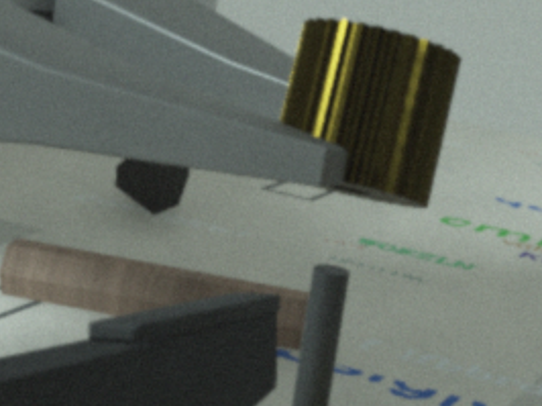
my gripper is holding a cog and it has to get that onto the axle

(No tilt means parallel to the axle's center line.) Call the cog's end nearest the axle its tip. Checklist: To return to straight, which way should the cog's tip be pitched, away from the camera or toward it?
The tip should be pitched 16° away from the camera.

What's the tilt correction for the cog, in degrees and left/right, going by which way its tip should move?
4° right
